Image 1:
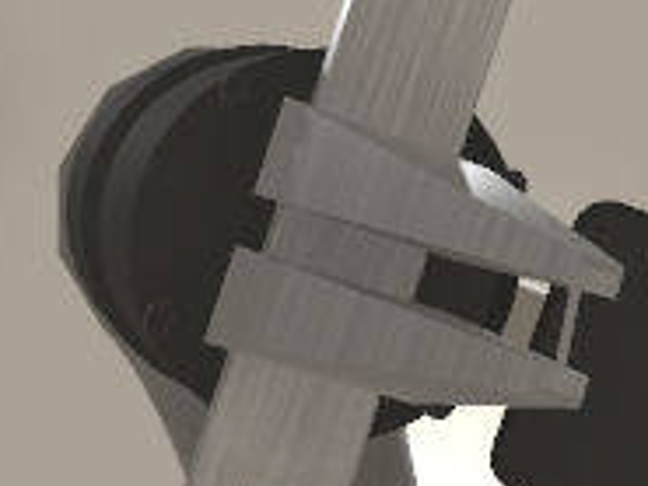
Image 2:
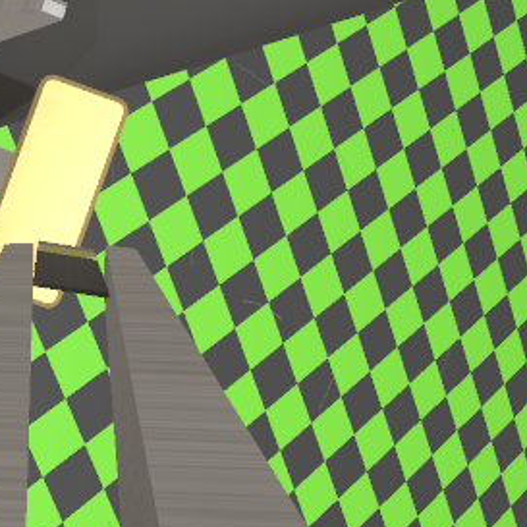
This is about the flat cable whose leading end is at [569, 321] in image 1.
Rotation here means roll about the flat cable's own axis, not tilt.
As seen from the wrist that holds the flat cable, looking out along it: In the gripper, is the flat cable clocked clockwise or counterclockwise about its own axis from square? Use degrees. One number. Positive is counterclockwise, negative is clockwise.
-7.0
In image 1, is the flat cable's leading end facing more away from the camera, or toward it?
Toward
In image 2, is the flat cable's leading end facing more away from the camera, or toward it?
Away
